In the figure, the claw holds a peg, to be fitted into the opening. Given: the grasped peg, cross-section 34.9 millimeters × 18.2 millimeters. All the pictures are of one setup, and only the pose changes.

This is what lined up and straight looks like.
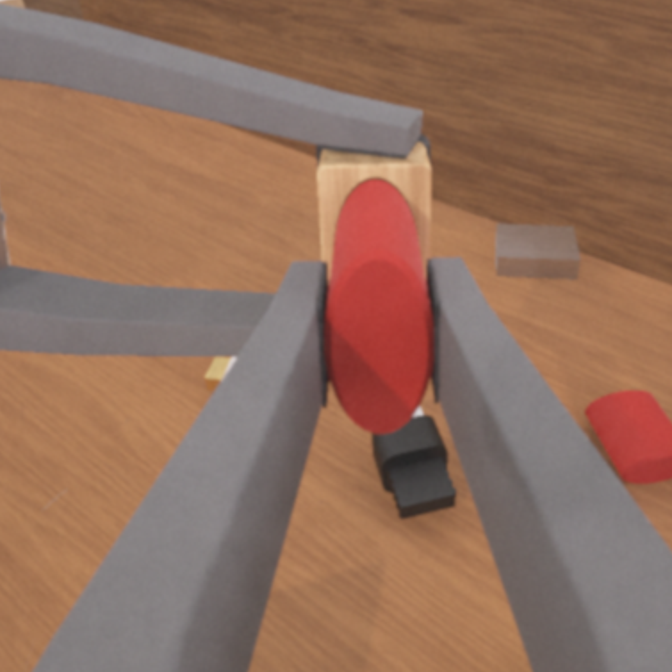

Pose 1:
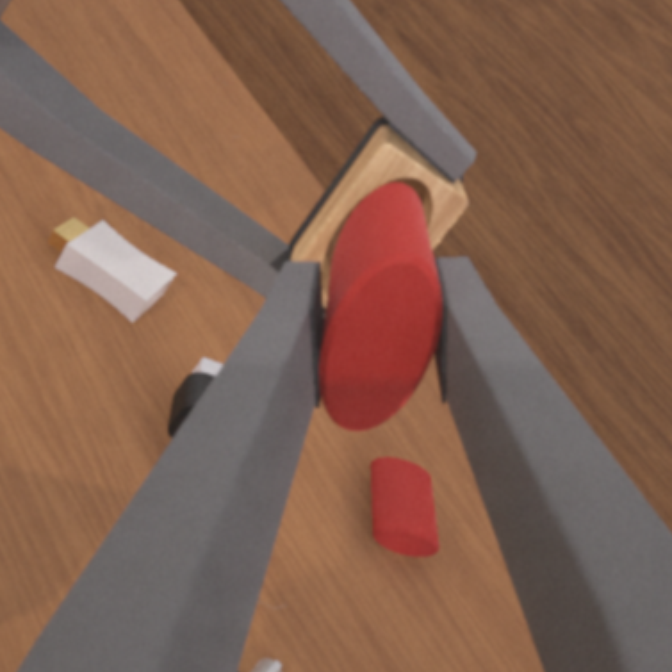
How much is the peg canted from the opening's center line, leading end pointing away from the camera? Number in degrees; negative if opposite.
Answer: 0

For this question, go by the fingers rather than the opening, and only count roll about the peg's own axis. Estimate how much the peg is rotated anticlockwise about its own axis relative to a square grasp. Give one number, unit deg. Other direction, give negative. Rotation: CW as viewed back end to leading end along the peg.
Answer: -19

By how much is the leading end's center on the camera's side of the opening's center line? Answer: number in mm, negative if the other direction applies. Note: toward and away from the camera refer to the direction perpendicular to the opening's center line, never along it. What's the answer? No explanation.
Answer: 0.0

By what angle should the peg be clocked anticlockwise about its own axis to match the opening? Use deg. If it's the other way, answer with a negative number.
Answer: -17
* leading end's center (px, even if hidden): [376, 256]
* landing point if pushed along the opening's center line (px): [376, 242]
